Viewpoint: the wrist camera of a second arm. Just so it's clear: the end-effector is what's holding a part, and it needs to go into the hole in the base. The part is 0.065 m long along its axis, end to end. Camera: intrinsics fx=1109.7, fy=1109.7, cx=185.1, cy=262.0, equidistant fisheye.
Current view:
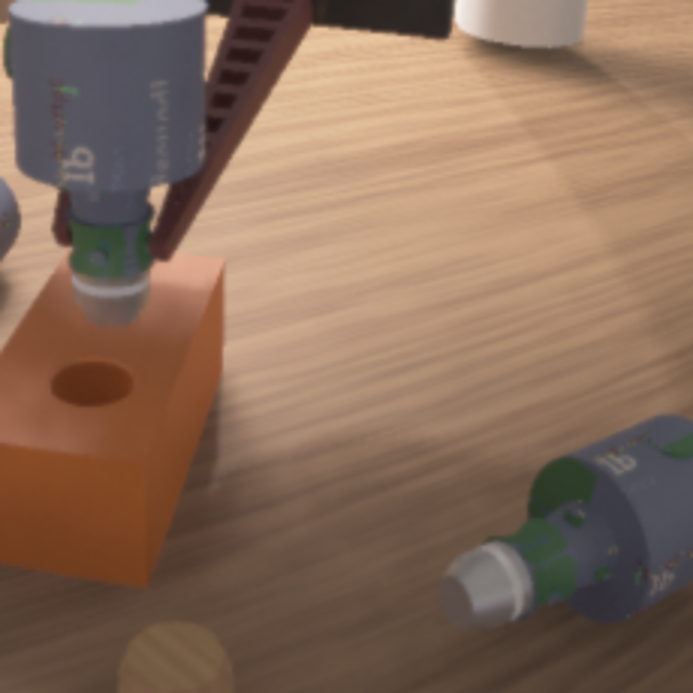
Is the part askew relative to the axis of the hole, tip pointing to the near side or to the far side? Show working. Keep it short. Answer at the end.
If it were straight, the part would be seen about 60° from end-on
It's seen about 63° from end-on
Its top leans 63 - 60 = 3° to the far side, so its tip points to the near side
Answer: Near side

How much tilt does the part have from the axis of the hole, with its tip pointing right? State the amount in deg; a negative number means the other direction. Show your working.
Tip at (112, 315)
50 mm back along its center line: (108, 81)
If it were straight, that would be at (104, 85)
The difference has a component of 4.4 px right
At about 5.27 px/mm, that's 4.4 / 5.27 = 0.8 mm
Its top leans asin(0.8 / 50) = 1° that way, so its tip points left
Answer: -1

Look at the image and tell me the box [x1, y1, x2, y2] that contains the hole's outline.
[50, 359, 133, 405]

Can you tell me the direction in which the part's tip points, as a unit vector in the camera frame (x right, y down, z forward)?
[-0.01, 0.91, 0.42]

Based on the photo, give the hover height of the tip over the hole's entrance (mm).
17.6

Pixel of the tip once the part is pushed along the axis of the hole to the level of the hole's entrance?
(115, 385)

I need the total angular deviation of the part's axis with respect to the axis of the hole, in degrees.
3

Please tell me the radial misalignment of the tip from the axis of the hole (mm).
5.4
